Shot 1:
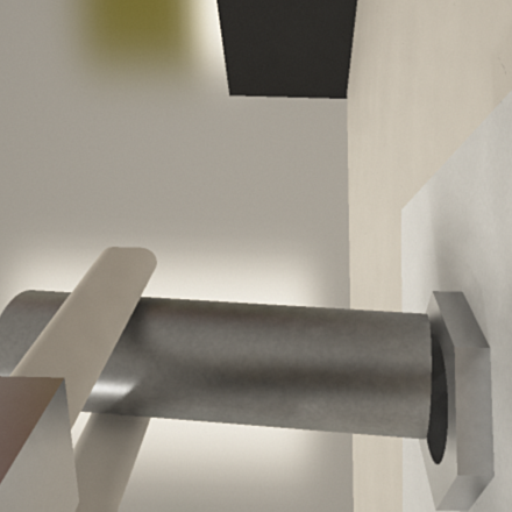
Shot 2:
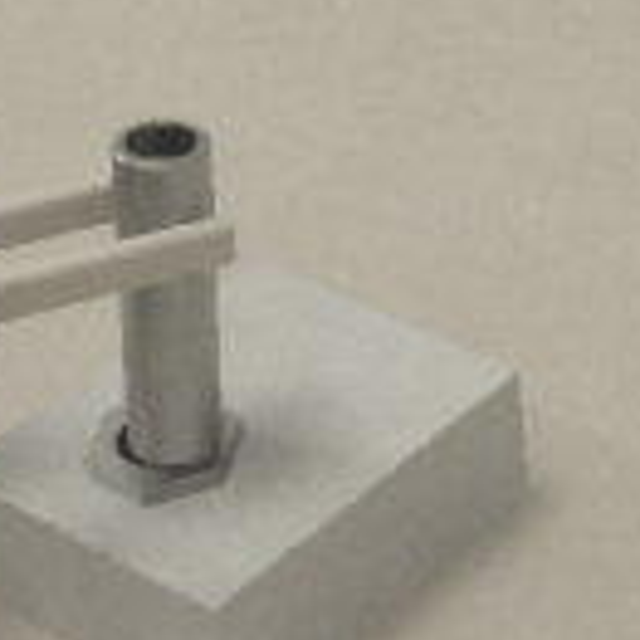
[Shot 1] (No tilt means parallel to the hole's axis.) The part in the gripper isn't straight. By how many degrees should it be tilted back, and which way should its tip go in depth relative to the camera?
5.8°, tip away from the camera
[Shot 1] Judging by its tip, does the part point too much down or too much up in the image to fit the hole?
down
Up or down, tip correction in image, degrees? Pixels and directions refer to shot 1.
Up 2.7°
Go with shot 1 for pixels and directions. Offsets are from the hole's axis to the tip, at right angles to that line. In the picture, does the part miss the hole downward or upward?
It misses upward in the picture.
